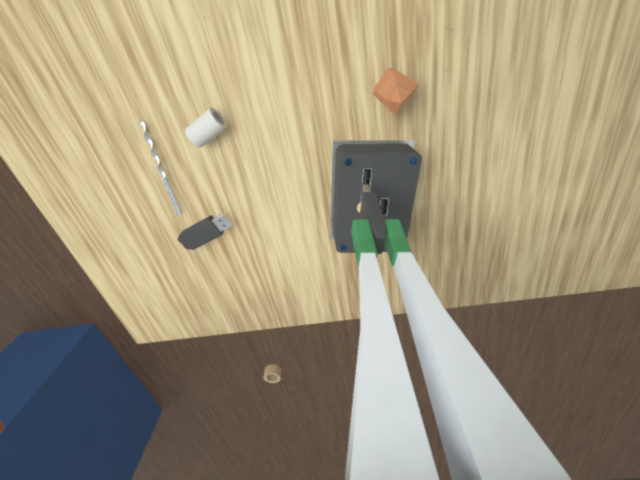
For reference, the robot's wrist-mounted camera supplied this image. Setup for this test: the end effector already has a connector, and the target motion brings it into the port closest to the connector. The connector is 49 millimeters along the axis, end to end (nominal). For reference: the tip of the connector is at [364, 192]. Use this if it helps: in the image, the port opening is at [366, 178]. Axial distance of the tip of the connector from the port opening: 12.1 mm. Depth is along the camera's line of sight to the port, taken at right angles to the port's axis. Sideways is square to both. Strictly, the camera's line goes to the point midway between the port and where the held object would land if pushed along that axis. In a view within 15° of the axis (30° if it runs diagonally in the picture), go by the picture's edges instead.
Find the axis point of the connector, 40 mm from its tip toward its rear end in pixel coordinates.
[375, 234]
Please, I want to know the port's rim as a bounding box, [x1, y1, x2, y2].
[362, 169, 371, 187]
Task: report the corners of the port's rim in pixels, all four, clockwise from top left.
[363, 169], [371, 169], [369, 187], [362, 187]
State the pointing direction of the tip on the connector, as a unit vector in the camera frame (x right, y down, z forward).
[-0.03, -0.67, 0.74]
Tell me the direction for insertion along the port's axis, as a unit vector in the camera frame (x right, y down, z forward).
[-0.05, -0.51, 0.86]
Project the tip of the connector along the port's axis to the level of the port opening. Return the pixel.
[360, 184]
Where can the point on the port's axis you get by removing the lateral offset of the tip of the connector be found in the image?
[370, 185]
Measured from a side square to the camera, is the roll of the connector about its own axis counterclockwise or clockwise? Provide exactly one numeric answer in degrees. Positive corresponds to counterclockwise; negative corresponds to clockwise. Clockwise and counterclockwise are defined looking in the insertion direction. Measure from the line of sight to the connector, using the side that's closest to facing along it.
-20
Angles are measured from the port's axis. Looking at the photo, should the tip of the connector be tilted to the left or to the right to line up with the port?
To the left.
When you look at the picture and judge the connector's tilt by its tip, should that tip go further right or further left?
The tip should go further left.
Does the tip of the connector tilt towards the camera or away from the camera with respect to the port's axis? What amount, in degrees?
Towards, 10°
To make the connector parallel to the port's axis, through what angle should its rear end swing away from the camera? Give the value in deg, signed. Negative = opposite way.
-10
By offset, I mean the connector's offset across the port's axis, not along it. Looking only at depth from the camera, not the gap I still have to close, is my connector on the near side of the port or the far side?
It's on the far side.
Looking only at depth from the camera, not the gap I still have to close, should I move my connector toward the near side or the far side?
Toward the near side.
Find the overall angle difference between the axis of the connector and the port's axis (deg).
12°
